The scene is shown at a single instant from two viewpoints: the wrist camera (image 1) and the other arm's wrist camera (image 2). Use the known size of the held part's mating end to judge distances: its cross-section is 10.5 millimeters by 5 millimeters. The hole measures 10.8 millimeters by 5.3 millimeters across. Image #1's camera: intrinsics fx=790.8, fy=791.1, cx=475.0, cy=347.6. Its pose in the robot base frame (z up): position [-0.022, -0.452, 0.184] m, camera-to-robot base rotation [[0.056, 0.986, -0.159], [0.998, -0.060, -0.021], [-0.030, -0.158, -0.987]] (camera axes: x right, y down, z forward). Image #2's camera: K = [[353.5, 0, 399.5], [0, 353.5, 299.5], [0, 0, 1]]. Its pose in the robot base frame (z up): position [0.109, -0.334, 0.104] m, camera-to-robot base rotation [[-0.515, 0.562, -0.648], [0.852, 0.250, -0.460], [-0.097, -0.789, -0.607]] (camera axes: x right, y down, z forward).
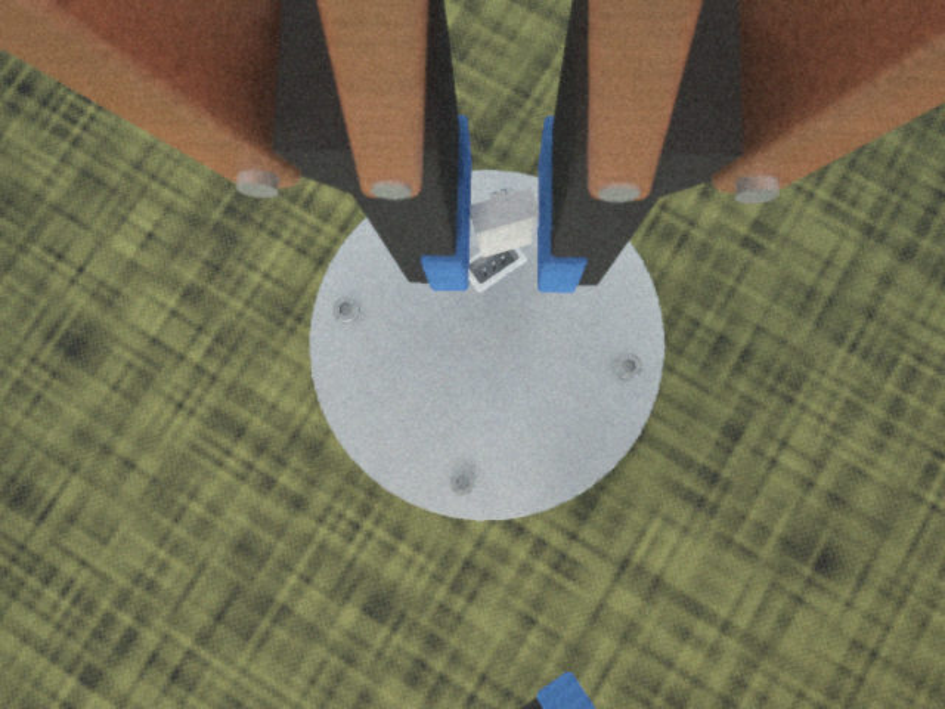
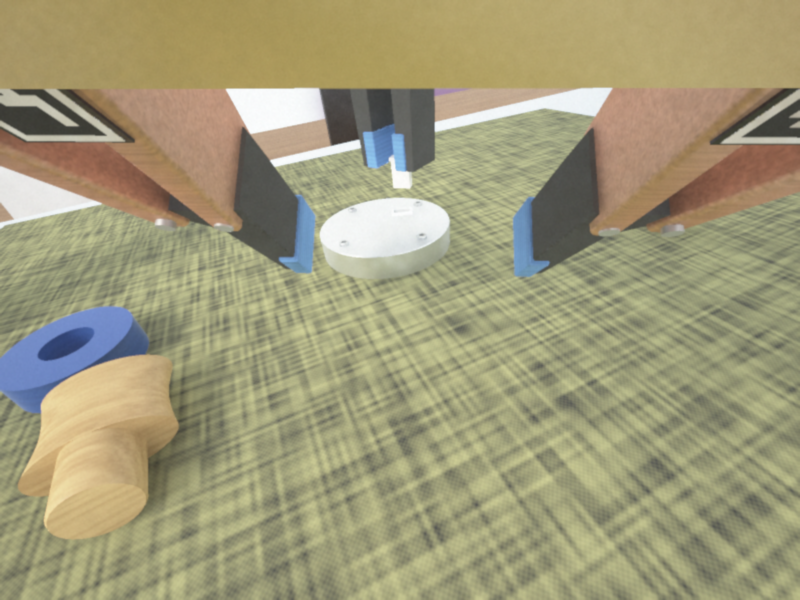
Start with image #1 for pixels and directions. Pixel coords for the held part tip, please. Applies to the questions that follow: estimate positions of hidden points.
(503, 239)
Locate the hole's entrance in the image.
(493, 261)
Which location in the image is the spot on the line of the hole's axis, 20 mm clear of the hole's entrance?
(492, 234)
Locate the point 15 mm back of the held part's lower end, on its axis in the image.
(504, 215)
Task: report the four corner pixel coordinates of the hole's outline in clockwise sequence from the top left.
(466, 265), (506, 238), (520, 257), (480, 284)
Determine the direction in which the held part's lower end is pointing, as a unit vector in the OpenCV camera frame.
[0.03, 0.17, 0.99]
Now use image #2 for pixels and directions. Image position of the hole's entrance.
(402, 210)
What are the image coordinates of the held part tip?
(403, 186)
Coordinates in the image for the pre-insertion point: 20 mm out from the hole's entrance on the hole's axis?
(398, 179)
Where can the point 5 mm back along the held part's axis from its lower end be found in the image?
(402, 178)
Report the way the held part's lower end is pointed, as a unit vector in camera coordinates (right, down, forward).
[0.09, 0.79, 0.60]
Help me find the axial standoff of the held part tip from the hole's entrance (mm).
16 mm
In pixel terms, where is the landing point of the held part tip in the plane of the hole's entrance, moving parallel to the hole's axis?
(405, 210)
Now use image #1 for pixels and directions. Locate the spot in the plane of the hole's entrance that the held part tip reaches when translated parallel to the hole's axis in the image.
(503, 260)
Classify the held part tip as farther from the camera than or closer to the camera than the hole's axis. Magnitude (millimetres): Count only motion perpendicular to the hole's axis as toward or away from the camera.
0 mm
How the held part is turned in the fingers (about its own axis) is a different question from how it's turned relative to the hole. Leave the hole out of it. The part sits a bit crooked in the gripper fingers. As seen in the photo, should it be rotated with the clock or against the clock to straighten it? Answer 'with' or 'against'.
with
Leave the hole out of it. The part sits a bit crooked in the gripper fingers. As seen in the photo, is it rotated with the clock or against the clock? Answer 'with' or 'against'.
against
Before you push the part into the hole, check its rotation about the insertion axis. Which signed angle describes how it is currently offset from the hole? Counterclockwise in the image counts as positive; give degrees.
-18°
